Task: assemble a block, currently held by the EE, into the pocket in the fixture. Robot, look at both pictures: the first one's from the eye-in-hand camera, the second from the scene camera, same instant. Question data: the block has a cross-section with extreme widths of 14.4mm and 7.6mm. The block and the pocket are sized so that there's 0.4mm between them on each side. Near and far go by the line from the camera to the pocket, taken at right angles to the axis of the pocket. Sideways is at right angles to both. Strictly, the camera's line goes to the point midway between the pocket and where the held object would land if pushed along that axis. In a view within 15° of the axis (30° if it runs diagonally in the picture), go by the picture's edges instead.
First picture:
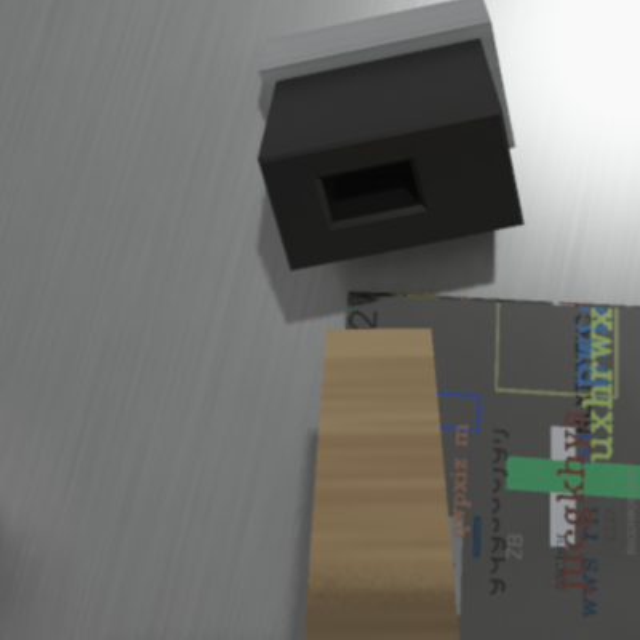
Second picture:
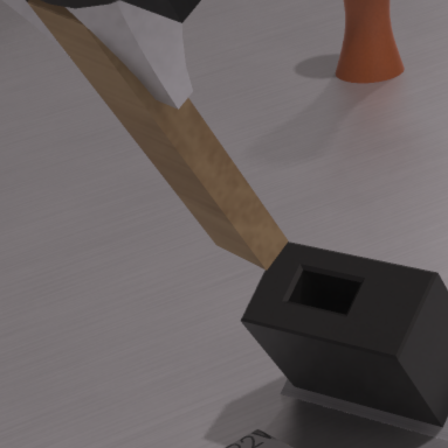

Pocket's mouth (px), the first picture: (371, 194)
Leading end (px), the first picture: (378, 351)
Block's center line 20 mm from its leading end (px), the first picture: (379, 454)
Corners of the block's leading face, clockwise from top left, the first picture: (326, 328), (430, 327), (430, 373), (327, 374)
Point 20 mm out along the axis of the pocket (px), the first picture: (371, 258)
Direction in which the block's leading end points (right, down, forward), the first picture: [-0.01, -0.35, 0.94]
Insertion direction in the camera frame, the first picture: [-0.01, -0.35, 0.94]
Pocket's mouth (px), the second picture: (322, 289)
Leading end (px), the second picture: (252, 243)
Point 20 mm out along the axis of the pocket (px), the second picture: (290, 244)
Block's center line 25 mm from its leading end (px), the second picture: (202, 176)
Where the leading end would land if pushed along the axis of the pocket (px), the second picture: (307, 317)
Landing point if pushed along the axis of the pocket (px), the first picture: (377, 233)
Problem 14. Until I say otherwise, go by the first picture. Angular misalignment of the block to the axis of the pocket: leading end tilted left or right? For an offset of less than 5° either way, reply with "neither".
neither
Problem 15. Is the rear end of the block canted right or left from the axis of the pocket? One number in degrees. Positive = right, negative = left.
0
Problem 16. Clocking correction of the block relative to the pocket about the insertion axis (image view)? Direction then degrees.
CCW 13 deg
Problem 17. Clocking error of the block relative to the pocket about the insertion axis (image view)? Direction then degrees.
CW 13 deg
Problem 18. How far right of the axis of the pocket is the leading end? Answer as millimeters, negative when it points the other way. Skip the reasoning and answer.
1.0
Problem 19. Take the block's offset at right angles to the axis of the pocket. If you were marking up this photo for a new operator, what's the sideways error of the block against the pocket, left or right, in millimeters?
Right, 1.0 mm
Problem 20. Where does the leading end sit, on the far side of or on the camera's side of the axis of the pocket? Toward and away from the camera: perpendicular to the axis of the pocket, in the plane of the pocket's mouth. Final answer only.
Far side
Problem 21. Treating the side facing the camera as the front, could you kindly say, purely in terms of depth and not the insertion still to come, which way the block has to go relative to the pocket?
Toward the front
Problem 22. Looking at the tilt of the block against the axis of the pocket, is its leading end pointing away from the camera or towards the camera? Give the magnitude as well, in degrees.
0°
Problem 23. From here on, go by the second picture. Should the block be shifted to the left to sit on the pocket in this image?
No
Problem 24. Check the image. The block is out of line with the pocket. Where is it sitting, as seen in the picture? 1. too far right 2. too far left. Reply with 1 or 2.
2
